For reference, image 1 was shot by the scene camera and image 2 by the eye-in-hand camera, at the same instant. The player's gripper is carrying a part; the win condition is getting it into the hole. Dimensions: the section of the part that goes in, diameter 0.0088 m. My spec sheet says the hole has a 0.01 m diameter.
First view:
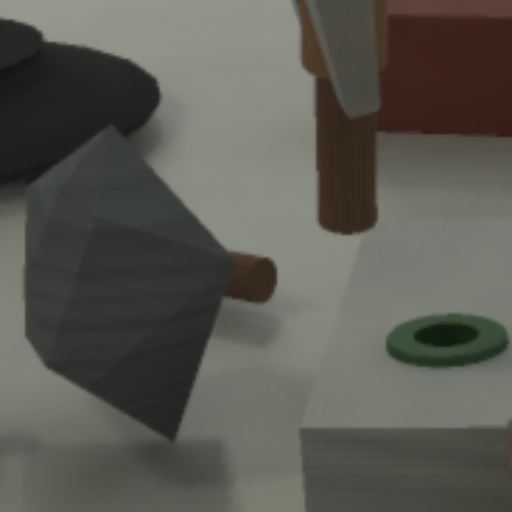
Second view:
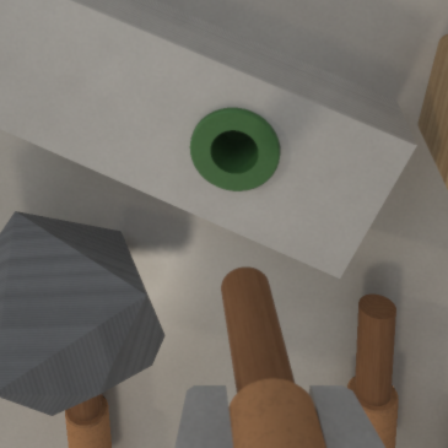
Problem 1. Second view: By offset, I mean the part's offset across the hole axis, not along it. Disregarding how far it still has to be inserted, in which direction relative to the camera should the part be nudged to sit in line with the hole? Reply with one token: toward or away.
toward
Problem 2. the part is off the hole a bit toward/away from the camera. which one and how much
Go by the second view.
away, 14.9 mm
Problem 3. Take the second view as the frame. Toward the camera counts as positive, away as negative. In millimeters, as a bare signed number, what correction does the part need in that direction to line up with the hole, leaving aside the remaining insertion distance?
14.9
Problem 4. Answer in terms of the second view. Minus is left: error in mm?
4.6 mm
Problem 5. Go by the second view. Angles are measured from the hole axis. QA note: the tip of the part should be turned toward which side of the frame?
Right
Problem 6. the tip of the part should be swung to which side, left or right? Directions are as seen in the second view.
right
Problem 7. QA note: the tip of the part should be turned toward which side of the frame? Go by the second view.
Right
